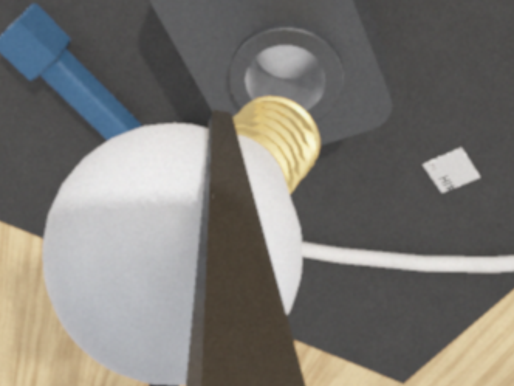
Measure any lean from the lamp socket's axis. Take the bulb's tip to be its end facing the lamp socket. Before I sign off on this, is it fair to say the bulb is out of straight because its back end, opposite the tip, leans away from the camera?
No
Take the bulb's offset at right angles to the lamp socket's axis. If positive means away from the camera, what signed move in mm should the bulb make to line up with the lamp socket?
+3.2 mm
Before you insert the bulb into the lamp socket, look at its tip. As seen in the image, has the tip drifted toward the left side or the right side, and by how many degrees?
The right side, 20 degrees
